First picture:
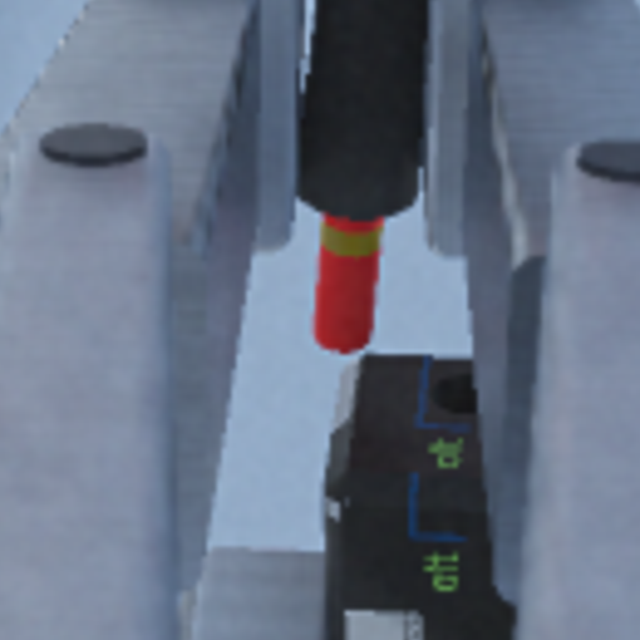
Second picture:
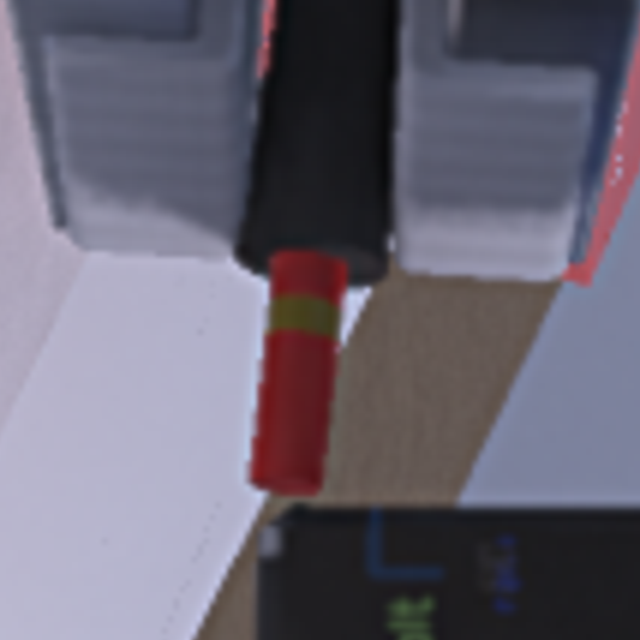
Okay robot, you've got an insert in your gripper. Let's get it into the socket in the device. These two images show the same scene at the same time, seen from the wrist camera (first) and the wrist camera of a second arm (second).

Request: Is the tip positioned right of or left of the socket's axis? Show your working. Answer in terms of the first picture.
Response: Tip at (342, 336), socket at (465, 394)
Gap along the axis ≈ 4.0 mm
Pushed straight in, it lands at (342, 382)
Its miss has a component of 122.5 px left
Scale that way ≈ 13.9 px/mm
Offset = 122.5 / 13.9 = 8.8 mm
Answer: left
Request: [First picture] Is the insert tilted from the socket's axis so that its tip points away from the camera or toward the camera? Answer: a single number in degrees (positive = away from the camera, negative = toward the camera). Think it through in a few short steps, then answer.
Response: If it were straight, the insert would be seen about 56° from end-on
It's seen about 54° from end-on
Its tail end leans 56 - 54 = 2° toward the camera, so its tip points away from the camera
Answer: +2
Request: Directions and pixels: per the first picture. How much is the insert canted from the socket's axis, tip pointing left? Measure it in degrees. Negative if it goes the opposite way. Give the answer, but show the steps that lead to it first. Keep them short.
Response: Tip at (342, 336)
20 mm back along its center line: (363, 96)
If it were straight, that would be at (338, 89)
The difference has a component of 25.9 px right
At about 14.86 px/mm, that's 25.9 / 14.86 = 1.7 mm
Its tail end leans asin(1.7 / 20) = 5° that way, so its tip points left
Answer: +5
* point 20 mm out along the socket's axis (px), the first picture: (468, 151)
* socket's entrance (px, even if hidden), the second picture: (440, 554)
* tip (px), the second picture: (285, 486)
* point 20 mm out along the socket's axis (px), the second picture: (447, 209)
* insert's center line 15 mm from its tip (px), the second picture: (314, 227)
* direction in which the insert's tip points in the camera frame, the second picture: [-0.11, 0.99, -0.06]
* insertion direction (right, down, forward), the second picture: [-0.02, 0.99, -0.10]
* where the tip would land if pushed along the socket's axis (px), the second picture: (283, 556)
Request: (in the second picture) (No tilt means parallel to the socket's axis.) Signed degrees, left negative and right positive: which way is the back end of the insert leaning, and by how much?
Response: +5°
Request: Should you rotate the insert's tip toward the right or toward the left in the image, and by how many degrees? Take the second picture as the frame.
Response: Toward the right, 5°
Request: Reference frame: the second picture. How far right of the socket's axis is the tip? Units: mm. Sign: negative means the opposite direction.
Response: -8.8
